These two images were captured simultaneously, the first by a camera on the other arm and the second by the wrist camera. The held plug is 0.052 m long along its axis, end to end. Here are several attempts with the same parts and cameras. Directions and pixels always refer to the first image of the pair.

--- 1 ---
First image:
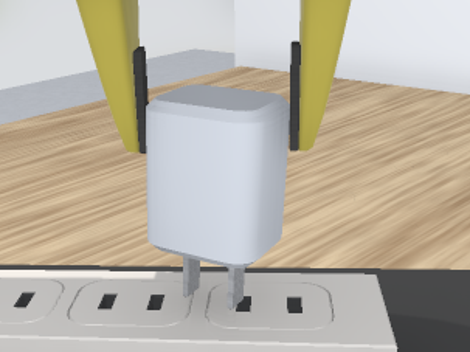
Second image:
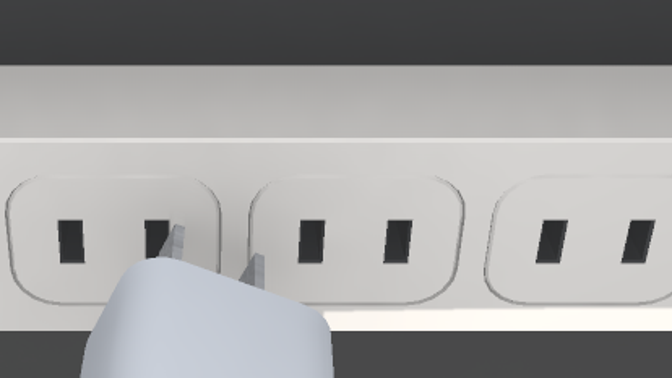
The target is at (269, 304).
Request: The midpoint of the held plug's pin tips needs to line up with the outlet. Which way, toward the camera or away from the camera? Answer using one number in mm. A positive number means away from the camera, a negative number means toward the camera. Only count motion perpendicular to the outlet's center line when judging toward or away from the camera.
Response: -2.2

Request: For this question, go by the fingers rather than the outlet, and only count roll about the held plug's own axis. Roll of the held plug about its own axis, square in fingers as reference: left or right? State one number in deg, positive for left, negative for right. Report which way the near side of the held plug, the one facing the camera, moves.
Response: 23

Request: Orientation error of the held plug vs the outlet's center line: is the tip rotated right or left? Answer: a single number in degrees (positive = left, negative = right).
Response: 3

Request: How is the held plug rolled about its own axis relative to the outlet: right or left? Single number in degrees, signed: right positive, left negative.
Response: -23

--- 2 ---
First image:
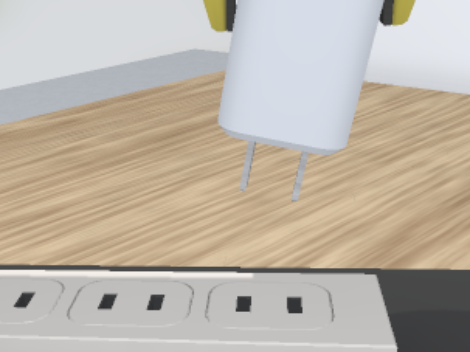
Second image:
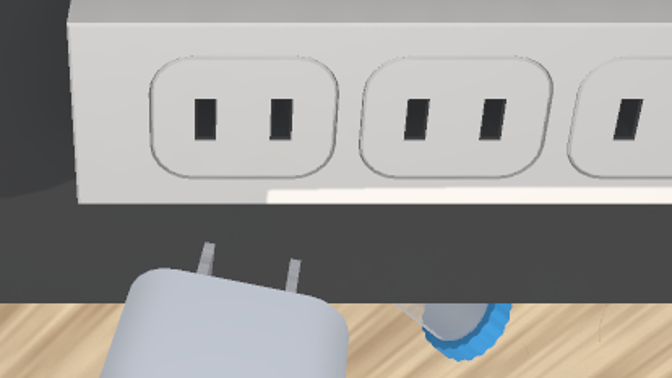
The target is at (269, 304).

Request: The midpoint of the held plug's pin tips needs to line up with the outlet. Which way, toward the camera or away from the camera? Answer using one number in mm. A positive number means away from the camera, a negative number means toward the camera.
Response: -6.0

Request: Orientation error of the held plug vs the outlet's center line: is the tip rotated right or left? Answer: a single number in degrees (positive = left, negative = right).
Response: 11

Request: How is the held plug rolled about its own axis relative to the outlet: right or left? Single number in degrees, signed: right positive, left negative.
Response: -5

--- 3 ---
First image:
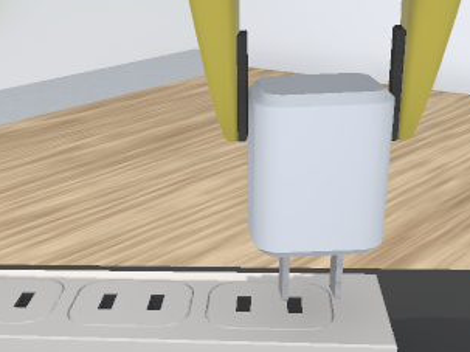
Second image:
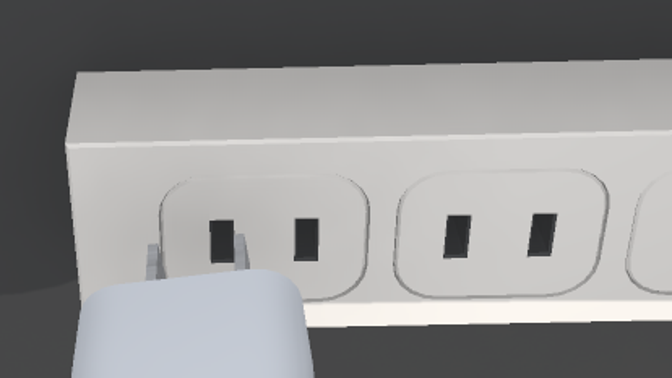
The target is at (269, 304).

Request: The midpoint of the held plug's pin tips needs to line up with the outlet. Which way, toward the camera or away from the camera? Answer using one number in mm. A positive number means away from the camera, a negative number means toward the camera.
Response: 0.8

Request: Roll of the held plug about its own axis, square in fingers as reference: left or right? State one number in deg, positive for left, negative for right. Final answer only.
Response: -9

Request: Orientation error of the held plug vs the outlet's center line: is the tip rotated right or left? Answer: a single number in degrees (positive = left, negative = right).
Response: 1

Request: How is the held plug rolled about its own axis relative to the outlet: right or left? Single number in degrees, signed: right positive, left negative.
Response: 8

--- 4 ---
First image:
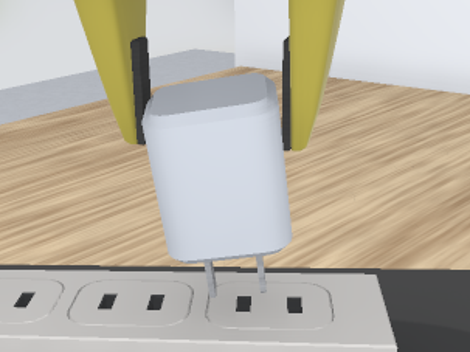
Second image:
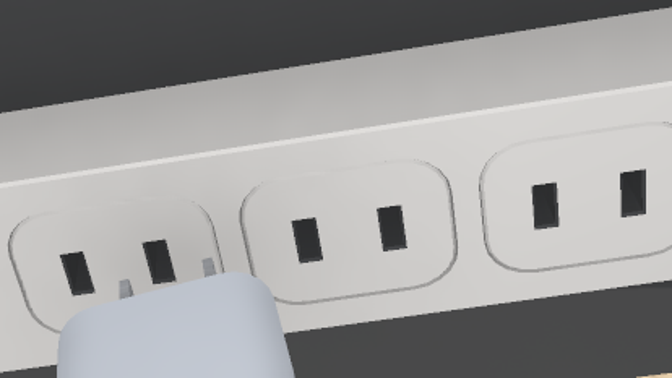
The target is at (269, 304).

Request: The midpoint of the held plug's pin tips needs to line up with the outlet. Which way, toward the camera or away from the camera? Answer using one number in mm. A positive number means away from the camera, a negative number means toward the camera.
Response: -1.9

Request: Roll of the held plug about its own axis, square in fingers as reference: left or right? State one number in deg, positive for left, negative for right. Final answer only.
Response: -14

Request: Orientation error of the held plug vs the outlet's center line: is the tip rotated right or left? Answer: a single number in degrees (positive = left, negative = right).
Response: -6

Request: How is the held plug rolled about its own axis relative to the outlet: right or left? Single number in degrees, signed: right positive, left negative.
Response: 3

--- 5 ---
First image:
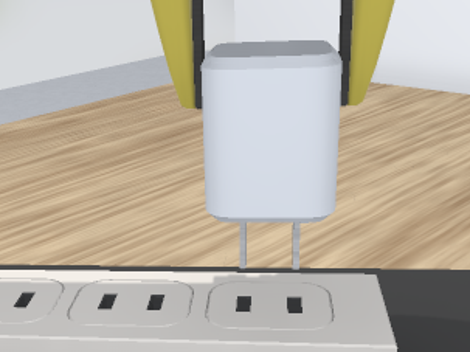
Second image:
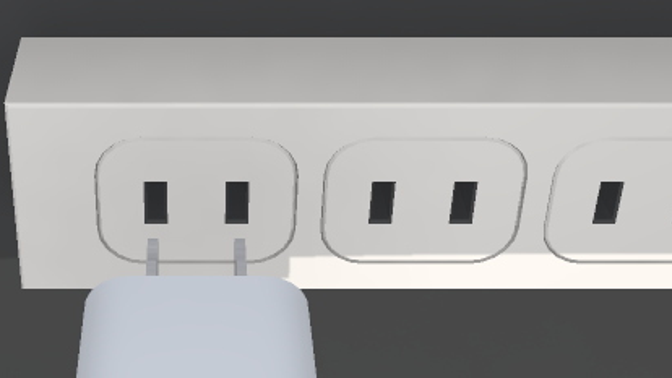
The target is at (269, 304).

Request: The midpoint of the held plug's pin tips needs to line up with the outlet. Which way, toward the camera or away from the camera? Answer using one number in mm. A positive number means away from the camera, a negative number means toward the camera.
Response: 0.0

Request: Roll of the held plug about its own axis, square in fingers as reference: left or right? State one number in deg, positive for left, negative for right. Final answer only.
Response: 0

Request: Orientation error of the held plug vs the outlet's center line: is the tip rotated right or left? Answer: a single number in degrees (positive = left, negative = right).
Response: 0

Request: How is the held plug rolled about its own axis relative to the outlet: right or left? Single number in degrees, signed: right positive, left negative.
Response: 0

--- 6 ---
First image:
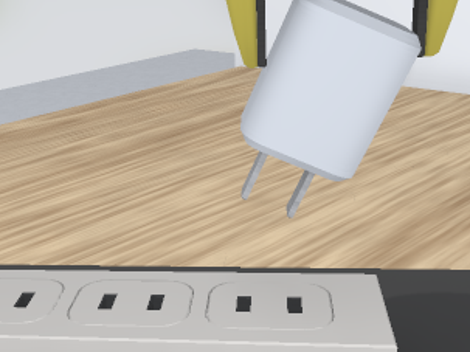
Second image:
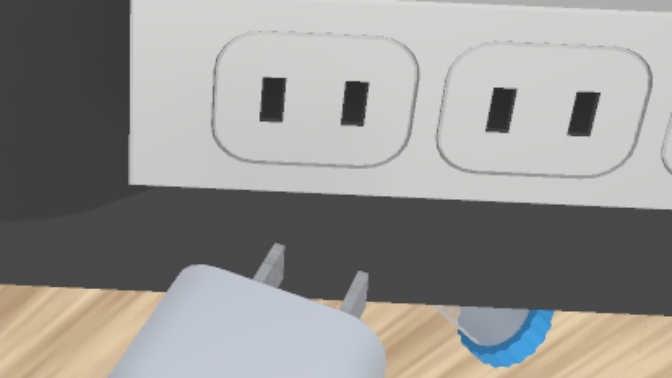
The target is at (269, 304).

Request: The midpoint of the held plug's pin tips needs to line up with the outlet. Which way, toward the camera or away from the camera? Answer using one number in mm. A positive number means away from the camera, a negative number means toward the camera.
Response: -14.6

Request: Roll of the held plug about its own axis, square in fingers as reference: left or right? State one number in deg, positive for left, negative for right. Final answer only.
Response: 0

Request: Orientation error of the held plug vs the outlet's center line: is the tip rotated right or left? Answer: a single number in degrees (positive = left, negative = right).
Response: 24

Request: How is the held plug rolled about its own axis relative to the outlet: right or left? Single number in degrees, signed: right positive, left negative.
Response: 2
